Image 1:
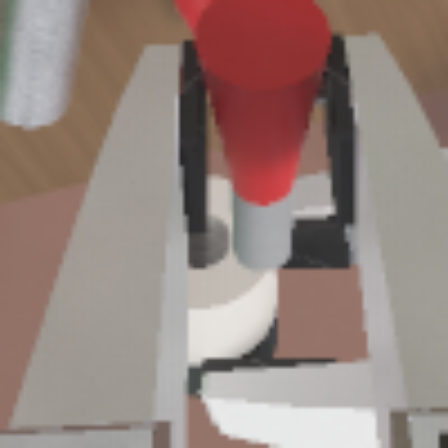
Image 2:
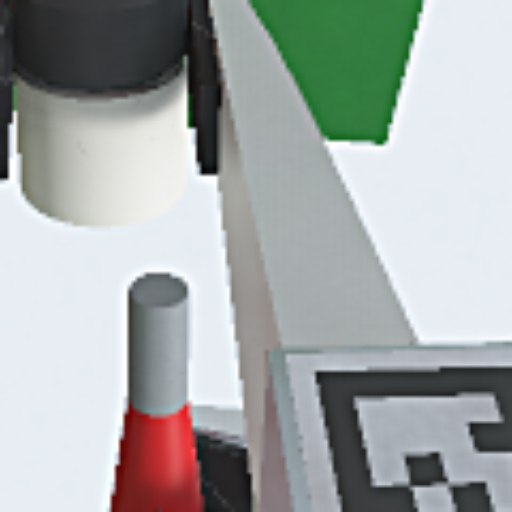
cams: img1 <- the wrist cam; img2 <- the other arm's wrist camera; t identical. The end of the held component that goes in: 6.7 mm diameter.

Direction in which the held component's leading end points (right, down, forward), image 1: [-0.01, 0.64, 0.77]
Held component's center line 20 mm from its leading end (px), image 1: (262, 146)
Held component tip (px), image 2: (159, 289)
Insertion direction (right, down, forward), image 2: [-0.03, -0.91, -0.41]
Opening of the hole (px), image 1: (200, 240)
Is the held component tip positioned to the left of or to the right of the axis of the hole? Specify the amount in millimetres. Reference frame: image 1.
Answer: 7 mm right
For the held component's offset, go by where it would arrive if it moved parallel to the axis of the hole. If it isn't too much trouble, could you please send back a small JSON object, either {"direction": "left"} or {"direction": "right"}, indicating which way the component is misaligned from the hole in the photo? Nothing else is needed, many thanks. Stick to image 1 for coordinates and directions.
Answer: {"direction": "right"}
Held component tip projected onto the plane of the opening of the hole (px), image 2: (158, 220)
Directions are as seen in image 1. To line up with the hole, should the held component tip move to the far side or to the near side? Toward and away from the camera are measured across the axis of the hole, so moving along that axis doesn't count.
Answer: Far side
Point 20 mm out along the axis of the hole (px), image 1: (190, 148)
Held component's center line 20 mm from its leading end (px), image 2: (157, 438)
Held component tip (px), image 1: (262, 247)
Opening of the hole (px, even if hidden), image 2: (103, 179)
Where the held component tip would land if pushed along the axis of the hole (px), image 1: (263, 285)
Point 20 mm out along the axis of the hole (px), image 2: (108, 327)
